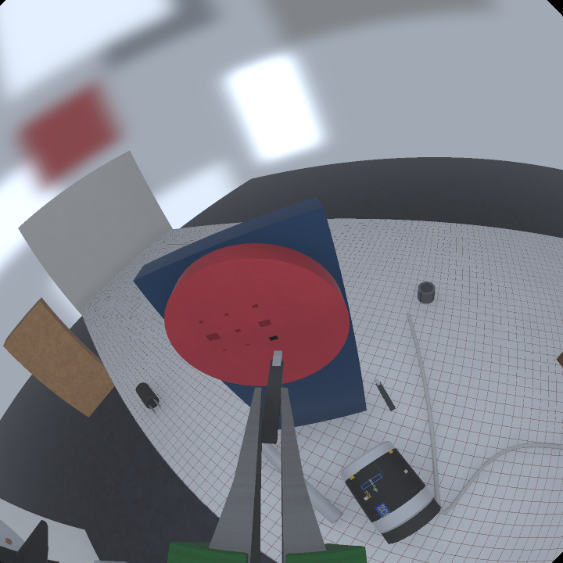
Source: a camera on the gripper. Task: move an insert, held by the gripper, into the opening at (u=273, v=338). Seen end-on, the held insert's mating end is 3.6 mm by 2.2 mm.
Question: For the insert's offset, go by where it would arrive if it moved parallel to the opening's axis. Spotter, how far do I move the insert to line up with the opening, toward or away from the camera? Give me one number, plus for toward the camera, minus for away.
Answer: -6.1 mm
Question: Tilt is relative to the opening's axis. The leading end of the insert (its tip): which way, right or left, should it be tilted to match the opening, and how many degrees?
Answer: Left, 7°
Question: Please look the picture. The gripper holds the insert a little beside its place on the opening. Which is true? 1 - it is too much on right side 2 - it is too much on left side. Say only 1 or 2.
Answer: 1
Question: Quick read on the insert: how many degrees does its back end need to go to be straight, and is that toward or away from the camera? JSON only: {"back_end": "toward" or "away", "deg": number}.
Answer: {"back_end": "toward", "deg": 2}
